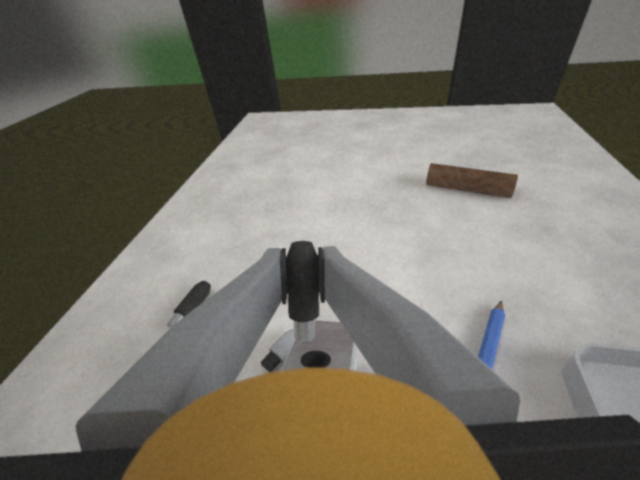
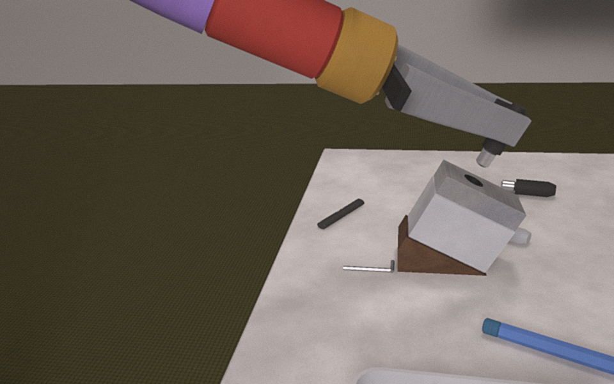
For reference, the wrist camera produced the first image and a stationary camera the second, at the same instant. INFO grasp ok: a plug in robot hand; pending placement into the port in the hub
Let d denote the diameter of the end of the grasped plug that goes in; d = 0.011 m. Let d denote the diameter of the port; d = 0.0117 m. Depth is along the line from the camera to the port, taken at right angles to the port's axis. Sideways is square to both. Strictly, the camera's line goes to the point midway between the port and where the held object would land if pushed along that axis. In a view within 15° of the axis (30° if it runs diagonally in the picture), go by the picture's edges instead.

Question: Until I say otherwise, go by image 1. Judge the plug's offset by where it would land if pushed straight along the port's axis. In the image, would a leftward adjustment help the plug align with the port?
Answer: No
